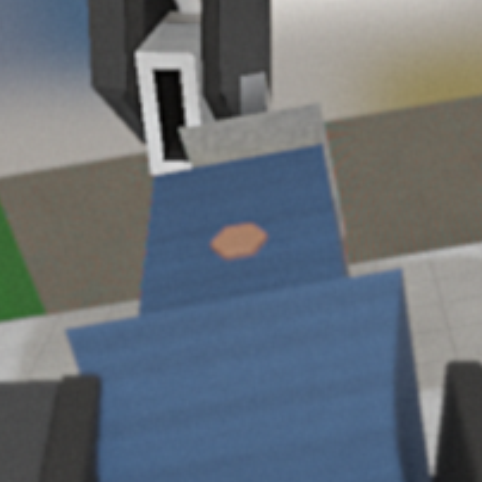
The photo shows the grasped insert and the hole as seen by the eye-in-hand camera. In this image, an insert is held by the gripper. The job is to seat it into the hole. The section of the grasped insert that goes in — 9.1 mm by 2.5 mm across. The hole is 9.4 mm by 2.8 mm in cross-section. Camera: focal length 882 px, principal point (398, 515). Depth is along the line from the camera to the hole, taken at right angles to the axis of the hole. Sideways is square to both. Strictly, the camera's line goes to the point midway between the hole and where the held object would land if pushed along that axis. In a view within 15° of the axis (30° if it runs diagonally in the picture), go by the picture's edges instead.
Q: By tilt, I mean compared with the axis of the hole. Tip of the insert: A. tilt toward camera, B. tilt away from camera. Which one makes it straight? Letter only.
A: B
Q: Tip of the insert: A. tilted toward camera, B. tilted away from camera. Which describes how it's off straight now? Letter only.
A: A
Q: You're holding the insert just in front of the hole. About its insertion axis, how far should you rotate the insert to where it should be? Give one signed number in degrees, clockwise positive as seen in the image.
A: +10°
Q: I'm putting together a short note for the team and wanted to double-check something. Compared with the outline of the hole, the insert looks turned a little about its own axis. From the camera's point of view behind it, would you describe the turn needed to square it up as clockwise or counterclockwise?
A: Clockwise
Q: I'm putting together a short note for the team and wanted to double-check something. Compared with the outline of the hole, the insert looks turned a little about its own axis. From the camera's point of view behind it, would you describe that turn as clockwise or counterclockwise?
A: Counterclockwise
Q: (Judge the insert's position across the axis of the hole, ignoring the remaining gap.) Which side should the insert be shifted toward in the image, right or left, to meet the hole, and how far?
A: Left, 8.5 mm
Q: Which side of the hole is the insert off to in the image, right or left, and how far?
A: Right, 8.5 mm
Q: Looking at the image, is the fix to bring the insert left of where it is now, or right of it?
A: The fix is to bring it left.
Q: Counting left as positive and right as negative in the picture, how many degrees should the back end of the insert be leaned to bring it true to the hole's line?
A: 9°
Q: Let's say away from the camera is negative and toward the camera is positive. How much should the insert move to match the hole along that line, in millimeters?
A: -5.6 mm
